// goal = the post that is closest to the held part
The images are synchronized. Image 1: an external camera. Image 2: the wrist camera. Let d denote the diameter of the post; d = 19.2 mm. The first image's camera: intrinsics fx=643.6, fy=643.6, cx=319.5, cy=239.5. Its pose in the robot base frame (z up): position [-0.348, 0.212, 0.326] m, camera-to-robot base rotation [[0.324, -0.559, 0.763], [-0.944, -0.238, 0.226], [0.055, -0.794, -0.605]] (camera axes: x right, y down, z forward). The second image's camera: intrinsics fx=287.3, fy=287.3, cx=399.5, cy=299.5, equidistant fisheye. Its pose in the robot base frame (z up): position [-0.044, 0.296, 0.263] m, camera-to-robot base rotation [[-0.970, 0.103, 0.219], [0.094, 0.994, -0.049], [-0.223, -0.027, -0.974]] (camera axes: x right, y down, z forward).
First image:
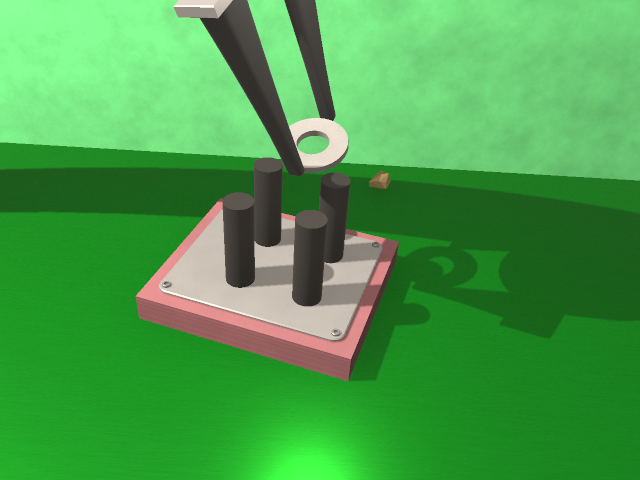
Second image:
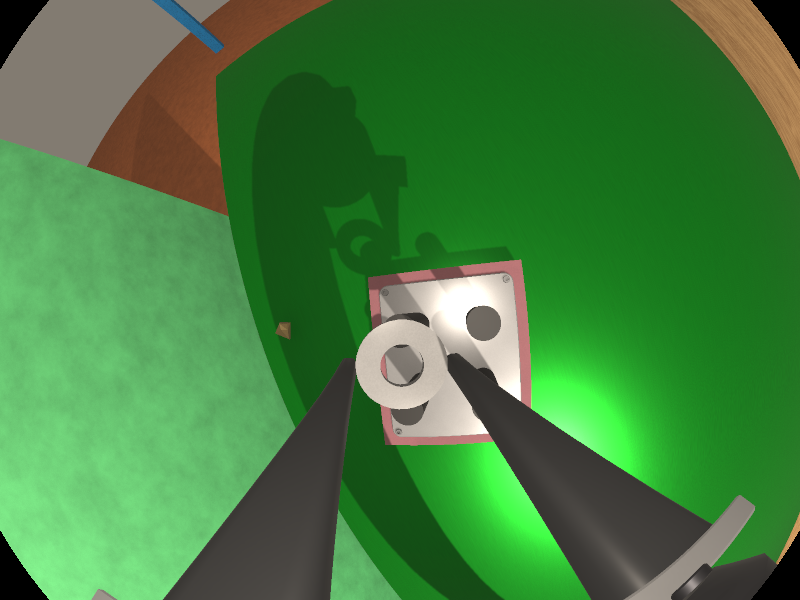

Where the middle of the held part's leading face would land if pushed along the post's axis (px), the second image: x=410, y=356
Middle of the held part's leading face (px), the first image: x=313, y=147
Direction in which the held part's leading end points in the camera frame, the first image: [0.09, 0.60, 0.80]

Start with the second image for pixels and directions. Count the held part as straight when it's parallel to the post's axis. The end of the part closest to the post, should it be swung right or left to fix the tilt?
It should be swung right.

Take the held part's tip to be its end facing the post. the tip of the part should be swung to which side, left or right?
right
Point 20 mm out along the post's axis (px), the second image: x=390, y=334
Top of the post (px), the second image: x=399, y=331
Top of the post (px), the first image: x=335, y=180

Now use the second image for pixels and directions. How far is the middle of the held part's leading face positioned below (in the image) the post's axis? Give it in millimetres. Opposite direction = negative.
+14.0

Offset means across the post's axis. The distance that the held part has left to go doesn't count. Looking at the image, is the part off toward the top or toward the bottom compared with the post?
It's off toward the bottom of the image.

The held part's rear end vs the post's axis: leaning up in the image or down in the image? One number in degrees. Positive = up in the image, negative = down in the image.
-1
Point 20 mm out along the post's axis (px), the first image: x=337, y=152

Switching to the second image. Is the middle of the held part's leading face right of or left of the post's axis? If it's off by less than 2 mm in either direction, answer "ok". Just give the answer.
Right

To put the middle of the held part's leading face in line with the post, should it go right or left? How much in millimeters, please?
6.3 mm left
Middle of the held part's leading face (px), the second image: x=401, y=363
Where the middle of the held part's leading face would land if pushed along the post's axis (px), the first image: x=311, y=178
